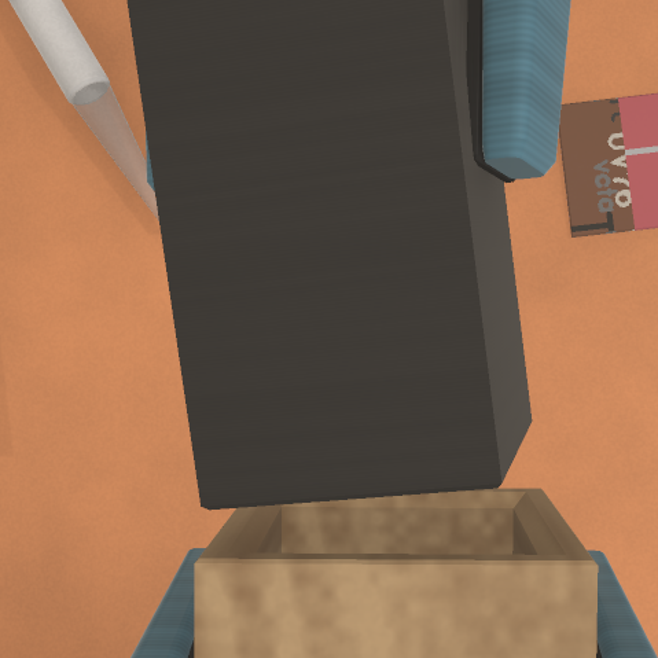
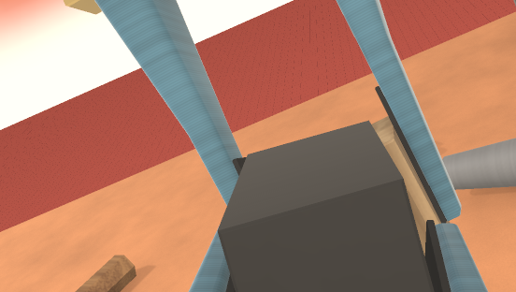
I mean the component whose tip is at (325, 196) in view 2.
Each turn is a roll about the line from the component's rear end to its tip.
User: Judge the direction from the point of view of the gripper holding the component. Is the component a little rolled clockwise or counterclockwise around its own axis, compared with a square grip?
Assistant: counterclockwise
